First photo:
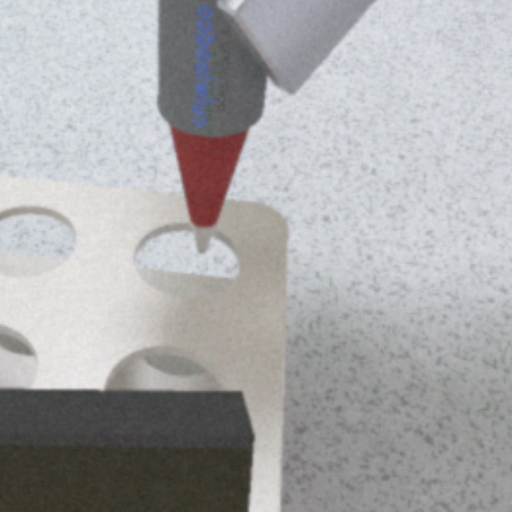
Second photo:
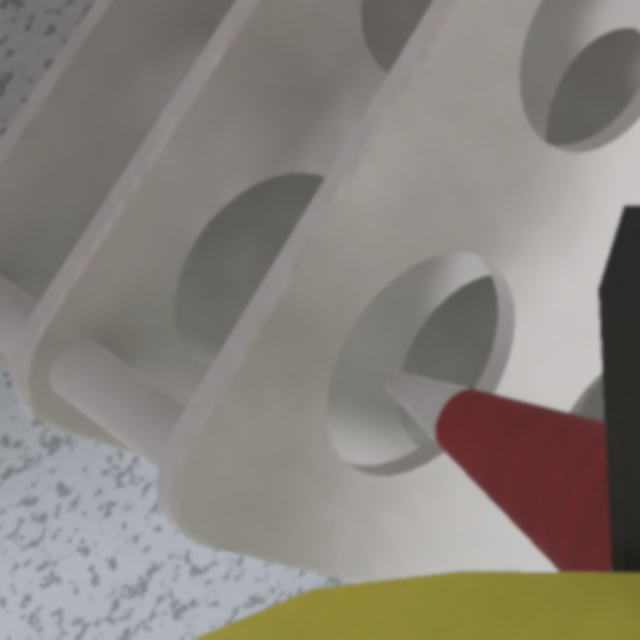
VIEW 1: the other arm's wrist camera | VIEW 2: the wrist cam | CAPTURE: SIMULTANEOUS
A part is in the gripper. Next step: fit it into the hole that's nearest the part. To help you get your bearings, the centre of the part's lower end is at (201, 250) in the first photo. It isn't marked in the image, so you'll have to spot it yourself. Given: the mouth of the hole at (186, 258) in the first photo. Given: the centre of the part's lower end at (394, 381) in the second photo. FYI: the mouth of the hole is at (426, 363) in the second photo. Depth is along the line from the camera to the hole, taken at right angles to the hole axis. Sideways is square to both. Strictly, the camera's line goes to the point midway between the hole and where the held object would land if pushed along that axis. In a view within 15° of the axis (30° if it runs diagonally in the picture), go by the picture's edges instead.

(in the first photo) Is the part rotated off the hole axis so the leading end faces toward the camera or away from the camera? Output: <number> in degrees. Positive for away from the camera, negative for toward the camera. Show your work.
Leading end at (201, 250)
50 mm back along its center line: (215, 26)
If it were straight, that would be at (219, 24)
The difference has a component of 2.1 px toward the camera
At about 3.19 px/mm, that's 2.1 / 3.19 = 0.7 mm
Its tail end leans asin(0.7 / 50) = 1° that way, so its leading end points away from the camera
=> 1
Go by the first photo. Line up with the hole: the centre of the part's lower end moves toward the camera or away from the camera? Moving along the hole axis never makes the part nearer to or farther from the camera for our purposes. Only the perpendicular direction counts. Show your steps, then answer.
The first photo: leading end at (201, 250), hole at (186, 258)
The second photo: leading end at (394, 381), hole at (426, 363)
Let g be the gap along the axis, d the offset away from the first photo's camera, and s the offset to the right in the first photo
s ≈ 2.8 mm
In the first photo it looks 1.7 mm out along the axis: 0.71 g + 0.71 d - 0.01 s = 1.7
In the second photo it looks 2.6 mm across the axis (down is positive): 0.99 d + 0.13 s = 2.6
Solving: g = 0.2 mm, d = 2.3 mm
=> Toward
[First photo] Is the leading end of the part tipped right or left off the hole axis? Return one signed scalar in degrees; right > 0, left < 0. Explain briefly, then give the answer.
Leading end at (201, 250)
50 mm back along its center line: (215, 26)
If it were straight, that would be at (219, 24)
The difference has a component of 4.6 px left
At about 6.44 px/mm, that's 4.6 / 6.44 = 0.7 mm
Its tail end leans asin(0.7 / 50) = 1° that way, so its leading end points right
=> 1
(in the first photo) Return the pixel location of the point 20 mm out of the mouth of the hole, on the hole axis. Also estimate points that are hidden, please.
(191, 179)
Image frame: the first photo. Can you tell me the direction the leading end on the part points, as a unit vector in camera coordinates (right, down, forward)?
[0.03, 0.73, 0.68]
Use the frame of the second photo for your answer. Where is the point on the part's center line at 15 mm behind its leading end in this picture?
(508, 447)
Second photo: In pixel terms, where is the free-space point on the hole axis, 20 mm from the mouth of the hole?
(578, 452)
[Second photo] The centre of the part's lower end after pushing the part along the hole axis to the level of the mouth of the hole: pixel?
(392, 380)
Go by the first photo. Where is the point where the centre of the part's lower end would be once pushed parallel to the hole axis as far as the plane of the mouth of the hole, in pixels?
(201, 251)
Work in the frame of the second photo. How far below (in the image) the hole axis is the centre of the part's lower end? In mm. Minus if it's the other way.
2.6
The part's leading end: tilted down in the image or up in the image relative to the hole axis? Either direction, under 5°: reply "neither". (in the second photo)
neither
